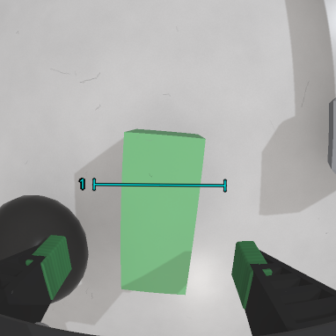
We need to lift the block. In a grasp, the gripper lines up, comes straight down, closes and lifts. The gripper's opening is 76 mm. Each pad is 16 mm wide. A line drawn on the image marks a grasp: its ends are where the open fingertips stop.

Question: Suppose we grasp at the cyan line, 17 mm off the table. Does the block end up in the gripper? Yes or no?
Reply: Yes
